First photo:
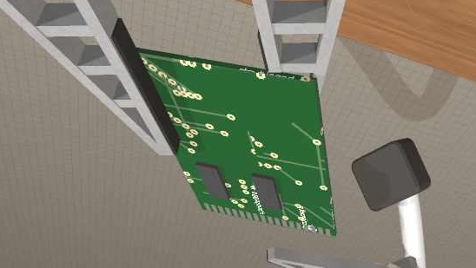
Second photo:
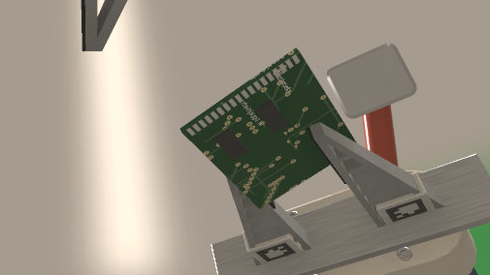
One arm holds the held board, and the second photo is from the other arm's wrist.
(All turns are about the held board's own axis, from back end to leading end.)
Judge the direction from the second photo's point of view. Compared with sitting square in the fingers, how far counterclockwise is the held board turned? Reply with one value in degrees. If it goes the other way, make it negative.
14.0
